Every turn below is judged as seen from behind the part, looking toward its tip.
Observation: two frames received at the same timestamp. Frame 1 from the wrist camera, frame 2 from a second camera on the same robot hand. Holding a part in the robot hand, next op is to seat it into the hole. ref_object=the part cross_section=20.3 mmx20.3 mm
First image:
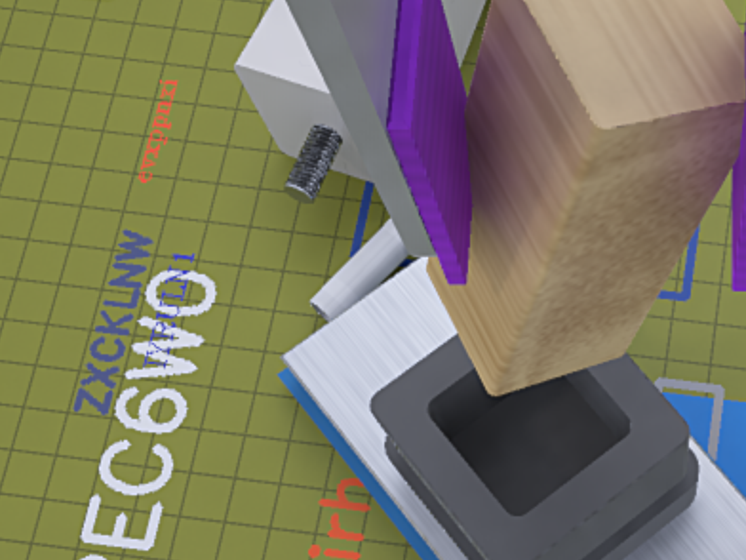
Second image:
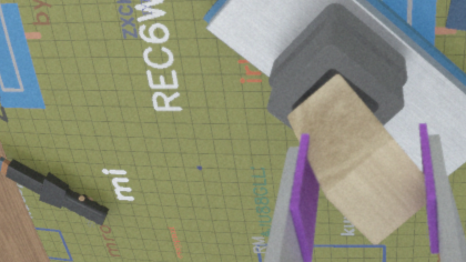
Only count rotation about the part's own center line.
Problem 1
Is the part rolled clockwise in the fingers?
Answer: no
